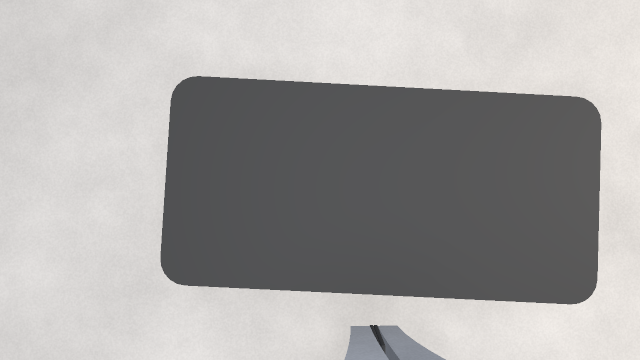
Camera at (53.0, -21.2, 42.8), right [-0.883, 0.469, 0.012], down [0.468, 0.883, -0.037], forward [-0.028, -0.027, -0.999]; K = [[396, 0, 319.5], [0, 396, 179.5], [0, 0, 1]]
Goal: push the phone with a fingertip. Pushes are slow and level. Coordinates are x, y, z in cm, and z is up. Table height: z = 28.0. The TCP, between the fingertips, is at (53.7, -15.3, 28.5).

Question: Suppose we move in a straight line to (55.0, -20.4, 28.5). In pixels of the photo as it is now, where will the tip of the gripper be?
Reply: (276, 238)

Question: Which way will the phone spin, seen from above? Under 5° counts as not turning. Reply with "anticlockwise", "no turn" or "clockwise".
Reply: clockwise
